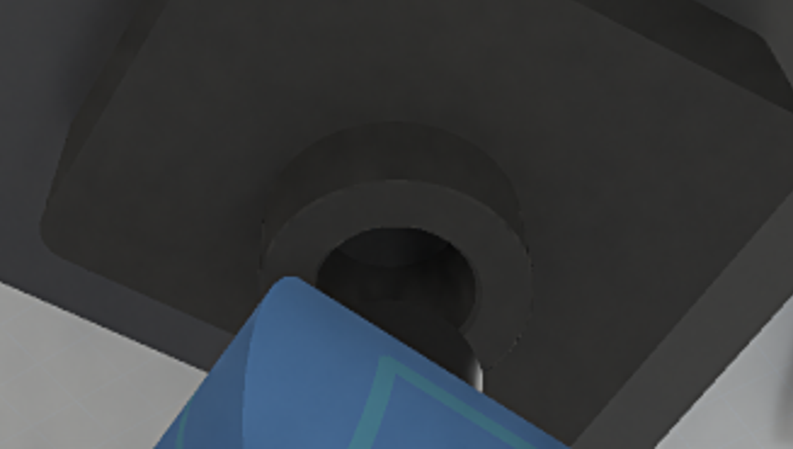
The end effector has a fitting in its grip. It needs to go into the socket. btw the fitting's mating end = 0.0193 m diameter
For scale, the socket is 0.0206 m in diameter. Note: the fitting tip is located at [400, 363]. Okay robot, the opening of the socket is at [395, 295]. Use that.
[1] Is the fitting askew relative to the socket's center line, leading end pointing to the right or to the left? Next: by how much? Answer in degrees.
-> 13.9 degrees right
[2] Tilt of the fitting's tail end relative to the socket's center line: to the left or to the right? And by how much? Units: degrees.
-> 13.9 degrees left
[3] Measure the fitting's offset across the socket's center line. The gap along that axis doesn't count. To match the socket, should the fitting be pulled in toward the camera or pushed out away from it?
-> Pushed out
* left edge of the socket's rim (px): [315, 298]
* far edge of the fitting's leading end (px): [403, 423]
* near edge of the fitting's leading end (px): [396, 300]
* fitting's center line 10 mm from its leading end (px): [381, 431]
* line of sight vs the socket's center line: 41.7 degrees
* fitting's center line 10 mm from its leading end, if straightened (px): [404, 433]
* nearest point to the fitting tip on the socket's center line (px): [401, 394]
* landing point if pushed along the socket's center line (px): [394, 266]
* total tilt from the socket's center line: 13.9 degrees
